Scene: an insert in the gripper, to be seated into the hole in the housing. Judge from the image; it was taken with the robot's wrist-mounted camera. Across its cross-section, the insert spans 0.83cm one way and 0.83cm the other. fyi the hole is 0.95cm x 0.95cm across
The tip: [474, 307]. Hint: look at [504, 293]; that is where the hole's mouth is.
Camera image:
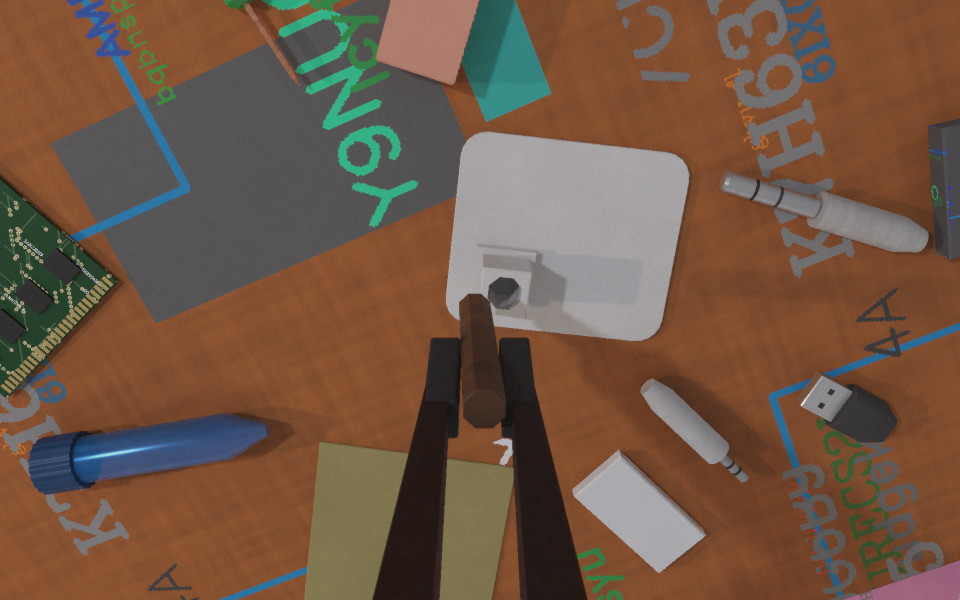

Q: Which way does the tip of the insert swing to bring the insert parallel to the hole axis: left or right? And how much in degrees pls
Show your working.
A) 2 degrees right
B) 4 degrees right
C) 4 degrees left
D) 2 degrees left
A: Tip at [474, 307]
50 mm back along its center line: [482, 383]
If it were straight, that would be at [473, 383]
The difference has a component of 8.9 px right
At about 4.82 px/mm, that's 8.9 / 4.82 = 1.8 mm
Its tail end leans asin(1.8 / 50) = 2° that way, so its tip points left
Final answer: A
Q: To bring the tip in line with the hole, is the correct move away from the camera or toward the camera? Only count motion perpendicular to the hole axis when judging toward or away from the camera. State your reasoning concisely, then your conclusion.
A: Tip at [474, 307], hole at [504, 293]
Gap along the axis ≈ 15.3 mm
Pushed straight in, it lands at [474, 291]
Its miss has a component of 3.6 px toward the camera
Scale that way ≈ 3.35 px/mm
Offset = 3.6 / 3.35 = 1.1 mm
Final answer: away
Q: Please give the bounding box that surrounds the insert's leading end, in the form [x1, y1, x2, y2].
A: [459, 293, 490, 322]
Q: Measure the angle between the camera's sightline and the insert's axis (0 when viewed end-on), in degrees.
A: 18 degrees
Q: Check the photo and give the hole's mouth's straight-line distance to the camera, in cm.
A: 22.8 cm
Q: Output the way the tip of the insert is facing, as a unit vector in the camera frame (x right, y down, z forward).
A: [-0.04, -0.30, 0.95]
